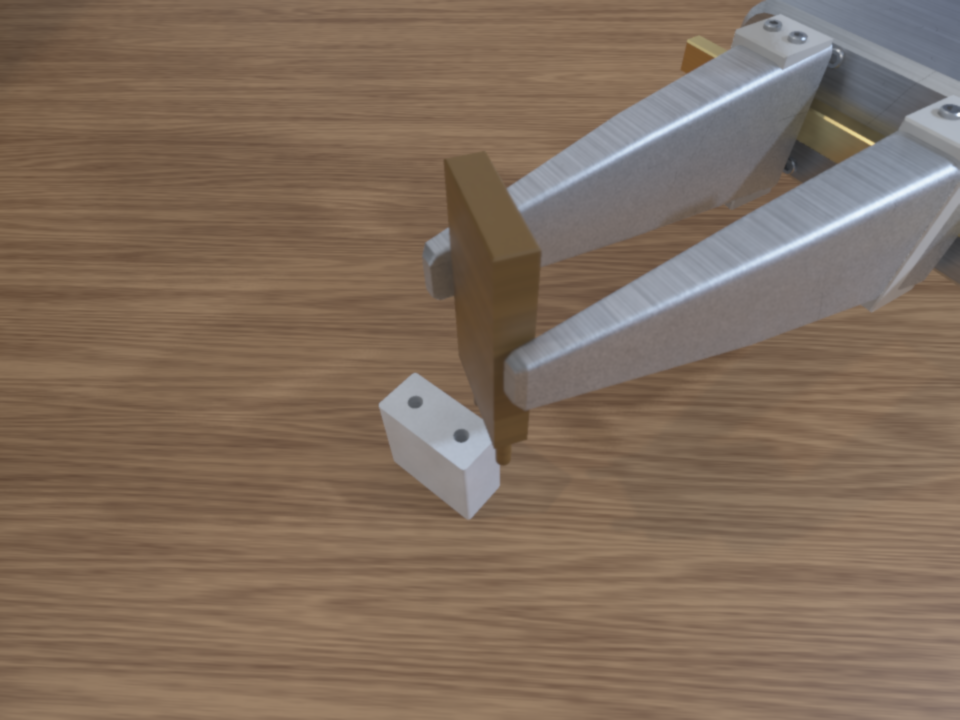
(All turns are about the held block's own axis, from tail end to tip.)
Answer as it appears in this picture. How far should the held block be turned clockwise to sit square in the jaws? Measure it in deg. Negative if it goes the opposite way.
-13.1

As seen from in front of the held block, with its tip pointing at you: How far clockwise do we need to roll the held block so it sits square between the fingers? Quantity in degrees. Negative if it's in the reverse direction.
13.1
